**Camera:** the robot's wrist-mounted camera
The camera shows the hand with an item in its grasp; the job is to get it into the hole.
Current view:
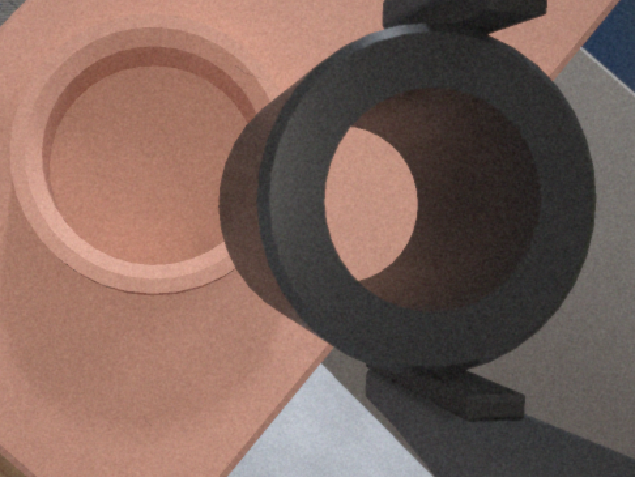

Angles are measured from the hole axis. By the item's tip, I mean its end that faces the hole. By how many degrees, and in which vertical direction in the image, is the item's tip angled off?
9° up
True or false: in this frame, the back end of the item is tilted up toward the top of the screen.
False
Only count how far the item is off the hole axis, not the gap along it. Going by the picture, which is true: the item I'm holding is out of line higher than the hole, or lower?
lower
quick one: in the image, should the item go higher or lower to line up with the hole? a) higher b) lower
a
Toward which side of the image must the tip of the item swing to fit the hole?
Right
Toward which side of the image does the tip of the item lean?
Left
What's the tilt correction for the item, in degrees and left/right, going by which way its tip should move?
2° right
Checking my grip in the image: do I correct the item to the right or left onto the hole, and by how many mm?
Left, 23.0 mm
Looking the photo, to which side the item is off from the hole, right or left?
Right
